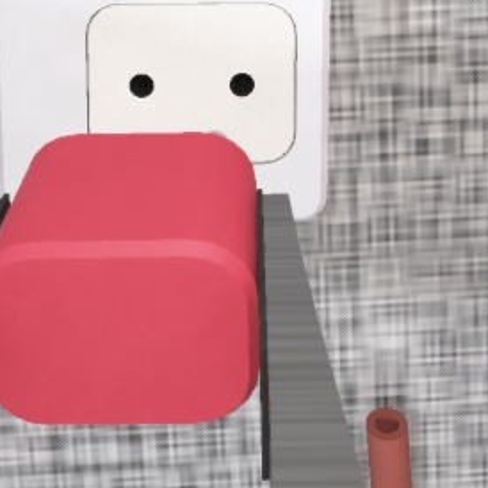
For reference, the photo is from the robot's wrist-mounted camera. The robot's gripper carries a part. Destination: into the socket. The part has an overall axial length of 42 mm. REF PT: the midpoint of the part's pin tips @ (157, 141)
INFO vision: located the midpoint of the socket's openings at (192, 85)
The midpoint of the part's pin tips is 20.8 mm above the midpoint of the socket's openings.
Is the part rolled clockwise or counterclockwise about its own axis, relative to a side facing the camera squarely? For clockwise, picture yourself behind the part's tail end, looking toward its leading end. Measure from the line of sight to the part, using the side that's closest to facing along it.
counterclockwise
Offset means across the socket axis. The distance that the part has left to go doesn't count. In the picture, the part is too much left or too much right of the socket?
Too much left
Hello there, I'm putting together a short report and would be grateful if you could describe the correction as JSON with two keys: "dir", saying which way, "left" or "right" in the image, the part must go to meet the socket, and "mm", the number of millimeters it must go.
{"dir": "right", "mm": 4.7}
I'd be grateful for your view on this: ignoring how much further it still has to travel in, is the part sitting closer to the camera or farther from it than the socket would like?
farther
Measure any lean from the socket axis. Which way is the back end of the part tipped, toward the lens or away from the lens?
Away from the lens
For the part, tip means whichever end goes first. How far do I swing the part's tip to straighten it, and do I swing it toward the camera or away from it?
6.6°, away from the camera
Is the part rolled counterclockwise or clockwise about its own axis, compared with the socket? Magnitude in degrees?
counterclockwise, 1.4 degrees
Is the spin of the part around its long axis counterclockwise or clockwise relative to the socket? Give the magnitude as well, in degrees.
counterclockwise, 1.4 degrees
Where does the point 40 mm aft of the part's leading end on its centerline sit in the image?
(118, 330)
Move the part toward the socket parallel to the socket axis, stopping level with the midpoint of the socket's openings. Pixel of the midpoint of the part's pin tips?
(165, 94)
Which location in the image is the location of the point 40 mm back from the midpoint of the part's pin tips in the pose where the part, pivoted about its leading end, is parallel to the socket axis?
(129, 295)
